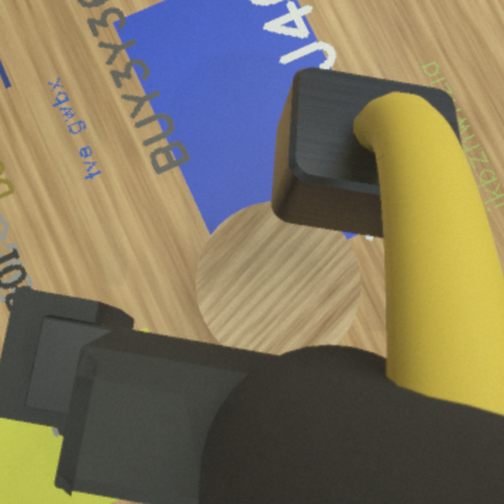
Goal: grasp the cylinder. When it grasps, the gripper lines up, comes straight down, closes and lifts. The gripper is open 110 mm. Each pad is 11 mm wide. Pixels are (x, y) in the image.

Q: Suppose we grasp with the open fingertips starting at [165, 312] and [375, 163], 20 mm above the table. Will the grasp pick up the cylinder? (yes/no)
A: yes
